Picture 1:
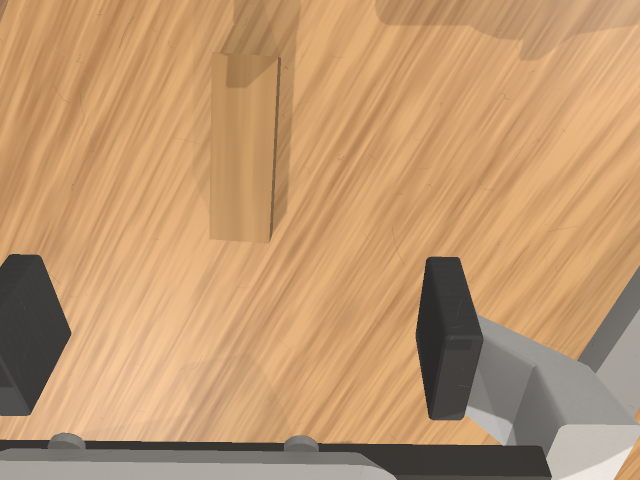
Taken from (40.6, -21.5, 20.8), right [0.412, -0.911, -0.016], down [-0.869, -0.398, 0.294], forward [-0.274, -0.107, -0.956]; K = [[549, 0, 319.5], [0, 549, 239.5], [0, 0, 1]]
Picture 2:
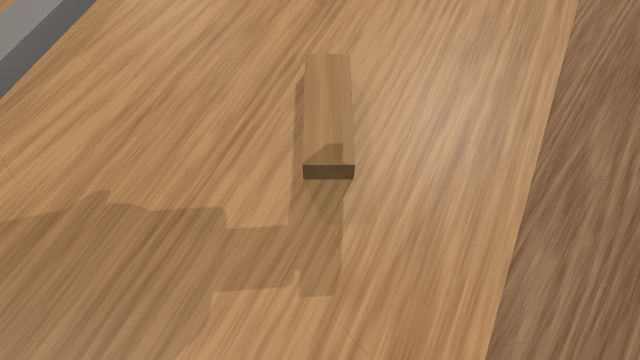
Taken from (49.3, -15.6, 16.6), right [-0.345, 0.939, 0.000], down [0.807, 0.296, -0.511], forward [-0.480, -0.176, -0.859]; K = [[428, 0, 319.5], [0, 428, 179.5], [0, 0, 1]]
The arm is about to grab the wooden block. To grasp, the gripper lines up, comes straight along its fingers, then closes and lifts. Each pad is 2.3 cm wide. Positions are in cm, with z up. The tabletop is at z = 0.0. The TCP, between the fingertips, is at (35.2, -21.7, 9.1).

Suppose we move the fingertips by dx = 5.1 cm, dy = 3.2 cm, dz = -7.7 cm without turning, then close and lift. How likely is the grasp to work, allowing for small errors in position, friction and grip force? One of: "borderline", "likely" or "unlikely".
borderline
